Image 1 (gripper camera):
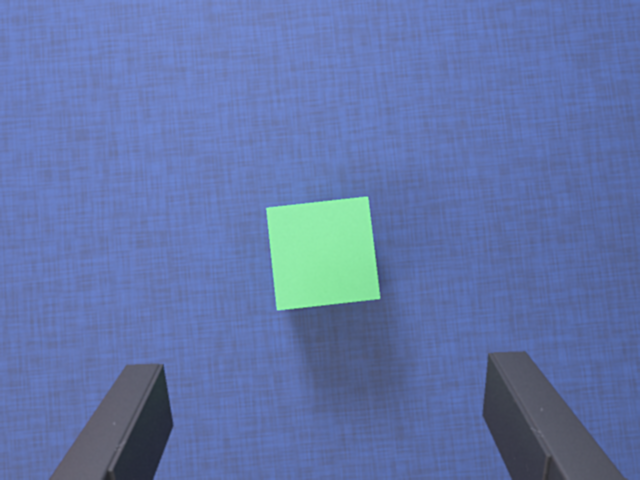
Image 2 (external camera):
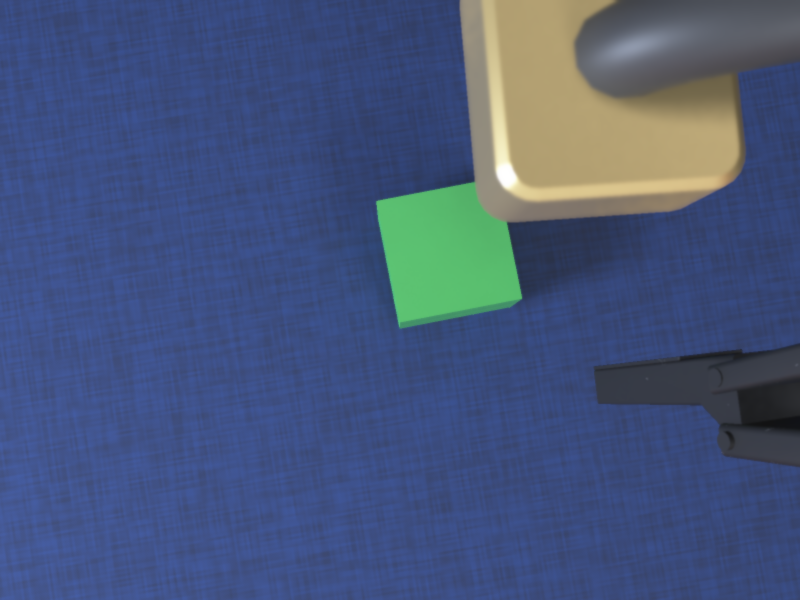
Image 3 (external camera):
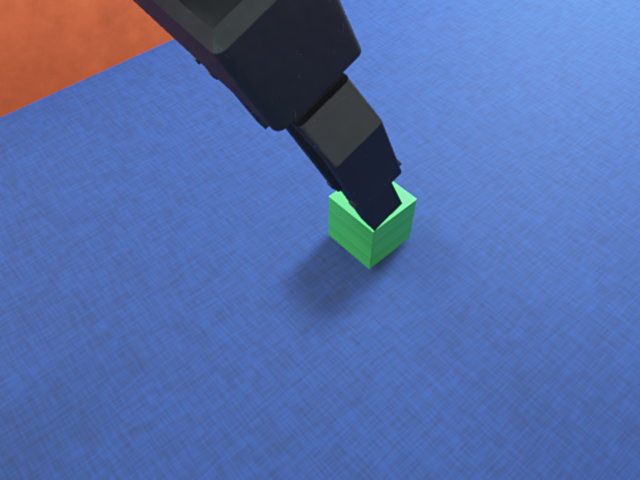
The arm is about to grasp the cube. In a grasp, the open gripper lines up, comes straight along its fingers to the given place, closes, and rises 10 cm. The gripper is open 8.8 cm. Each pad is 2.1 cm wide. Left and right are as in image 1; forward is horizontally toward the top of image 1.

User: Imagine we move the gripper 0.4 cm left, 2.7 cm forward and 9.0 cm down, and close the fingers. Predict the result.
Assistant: It's held firmly, and lifts cleanly.

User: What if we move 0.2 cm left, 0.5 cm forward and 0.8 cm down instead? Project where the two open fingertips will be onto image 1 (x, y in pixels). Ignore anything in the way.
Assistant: (172, 372) and (469, 362)

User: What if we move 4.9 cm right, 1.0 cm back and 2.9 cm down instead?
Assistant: (342, 406) and (606, 397)

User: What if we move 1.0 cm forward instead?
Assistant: (170, 356) and (483, 346)

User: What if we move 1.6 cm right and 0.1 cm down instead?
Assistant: (226, 394) and (540, 384)

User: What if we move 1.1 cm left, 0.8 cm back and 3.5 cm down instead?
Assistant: (168, 397) and (422, 388)
